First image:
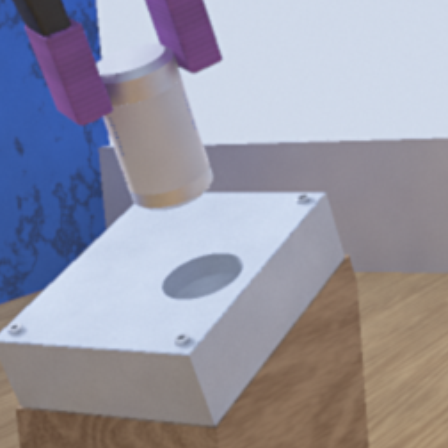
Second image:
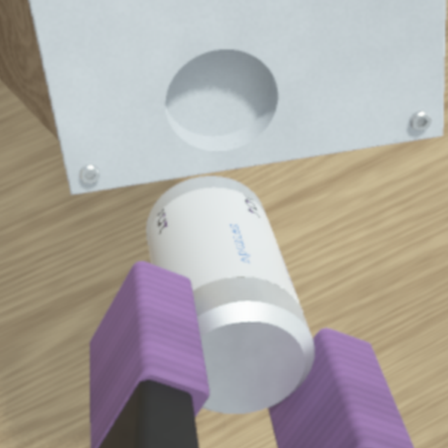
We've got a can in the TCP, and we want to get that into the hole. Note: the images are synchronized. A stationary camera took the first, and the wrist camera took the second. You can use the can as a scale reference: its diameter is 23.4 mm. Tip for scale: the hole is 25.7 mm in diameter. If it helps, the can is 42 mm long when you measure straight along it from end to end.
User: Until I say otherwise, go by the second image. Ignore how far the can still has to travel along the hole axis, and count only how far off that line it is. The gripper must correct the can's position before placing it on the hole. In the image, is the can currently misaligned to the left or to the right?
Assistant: To the left
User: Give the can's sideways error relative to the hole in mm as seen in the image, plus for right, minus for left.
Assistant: -10.4 mm
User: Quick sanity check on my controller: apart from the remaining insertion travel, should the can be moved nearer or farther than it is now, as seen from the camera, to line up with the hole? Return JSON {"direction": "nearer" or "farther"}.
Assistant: {"direction": "nearer"}
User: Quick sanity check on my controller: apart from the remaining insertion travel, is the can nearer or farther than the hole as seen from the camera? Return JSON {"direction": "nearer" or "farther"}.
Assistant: {"direction": "farther"}
